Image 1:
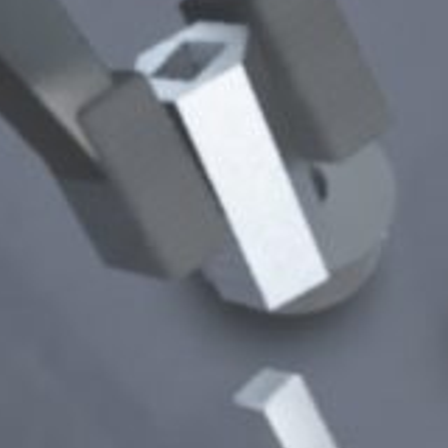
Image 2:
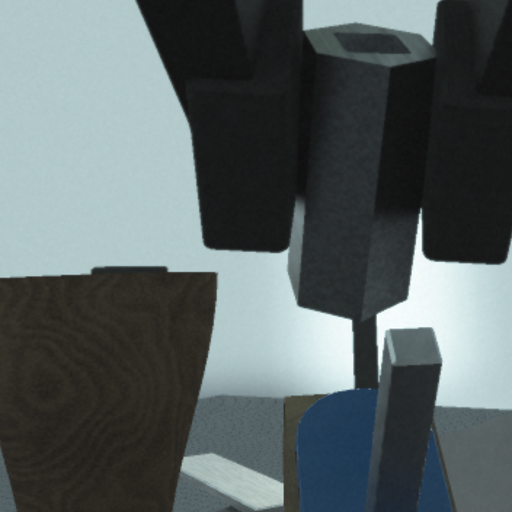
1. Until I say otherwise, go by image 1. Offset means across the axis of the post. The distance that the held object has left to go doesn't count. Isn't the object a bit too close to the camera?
No
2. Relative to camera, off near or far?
Far
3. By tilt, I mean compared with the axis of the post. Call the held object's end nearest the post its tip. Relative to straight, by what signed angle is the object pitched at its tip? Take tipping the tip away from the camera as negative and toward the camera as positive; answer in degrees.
-9°
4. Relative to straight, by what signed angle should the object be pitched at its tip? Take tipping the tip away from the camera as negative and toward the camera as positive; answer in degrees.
+9°
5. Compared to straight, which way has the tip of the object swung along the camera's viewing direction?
Away from the camera
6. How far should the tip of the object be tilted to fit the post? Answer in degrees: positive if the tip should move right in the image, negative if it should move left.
+2°
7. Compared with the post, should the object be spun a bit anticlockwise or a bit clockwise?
clockwise
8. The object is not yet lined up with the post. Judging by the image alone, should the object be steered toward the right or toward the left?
Toward the left
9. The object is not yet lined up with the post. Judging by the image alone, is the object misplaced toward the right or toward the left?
Toward the right
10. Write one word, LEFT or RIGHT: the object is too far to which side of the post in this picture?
RIGHT
